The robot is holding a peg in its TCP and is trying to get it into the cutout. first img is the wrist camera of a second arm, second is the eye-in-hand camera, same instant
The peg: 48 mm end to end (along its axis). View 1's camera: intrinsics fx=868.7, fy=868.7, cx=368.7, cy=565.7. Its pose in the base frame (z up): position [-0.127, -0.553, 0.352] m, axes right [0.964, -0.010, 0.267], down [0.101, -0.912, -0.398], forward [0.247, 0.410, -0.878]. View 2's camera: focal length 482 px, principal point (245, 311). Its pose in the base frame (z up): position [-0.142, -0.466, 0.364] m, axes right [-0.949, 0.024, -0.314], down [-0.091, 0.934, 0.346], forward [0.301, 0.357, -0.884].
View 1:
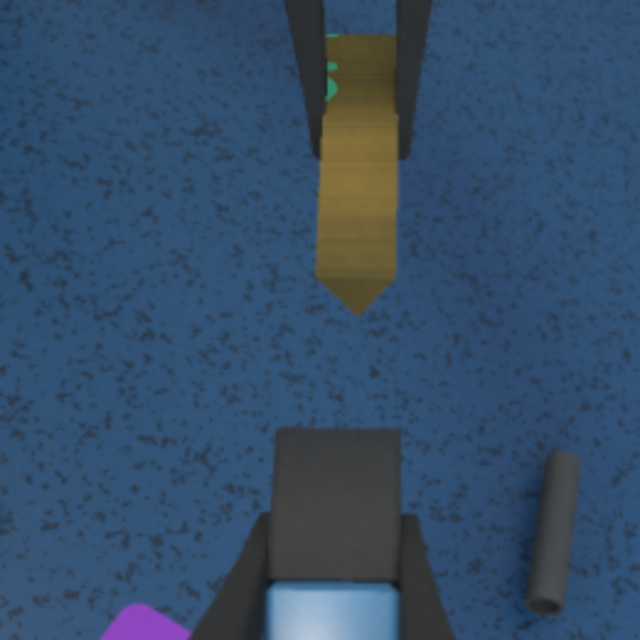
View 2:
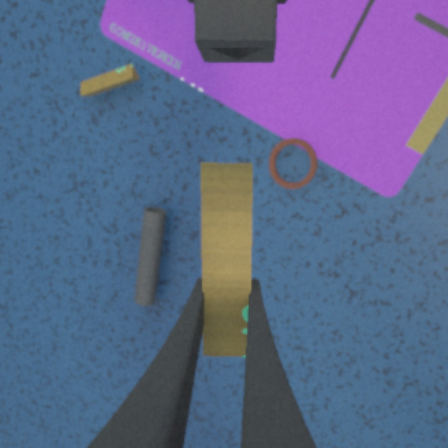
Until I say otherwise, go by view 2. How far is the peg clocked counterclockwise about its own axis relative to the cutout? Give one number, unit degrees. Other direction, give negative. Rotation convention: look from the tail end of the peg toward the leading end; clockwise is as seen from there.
0.0

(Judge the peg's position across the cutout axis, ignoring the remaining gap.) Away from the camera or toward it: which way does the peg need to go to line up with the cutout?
away

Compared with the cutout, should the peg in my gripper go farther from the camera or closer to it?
It should go farther from the camera.

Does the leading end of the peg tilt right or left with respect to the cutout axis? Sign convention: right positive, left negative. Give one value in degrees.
0.0

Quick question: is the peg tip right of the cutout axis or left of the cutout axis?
left

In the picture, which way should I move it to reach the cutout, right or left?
right
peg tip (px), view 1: (356, 291)
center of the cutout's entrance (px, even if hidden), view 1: (341, 458)
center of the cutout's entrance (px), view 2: (237, 52)
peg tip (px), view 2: (227, 163)
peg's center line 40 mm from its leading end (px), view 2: (227, 321)
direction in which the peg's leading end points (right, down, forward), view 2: [0.01, -0.97, -0.25]
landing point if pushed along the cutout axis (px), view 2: (228, 45)
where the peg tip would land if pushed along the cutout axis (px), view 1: (351, 441)

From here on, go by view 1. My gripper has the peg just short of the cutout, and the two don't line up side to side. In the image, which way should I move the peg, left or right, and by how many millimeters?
Left, 1.5 mm

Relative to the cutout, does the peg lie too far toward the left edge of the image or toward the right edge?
It lies too far toward the right edge.
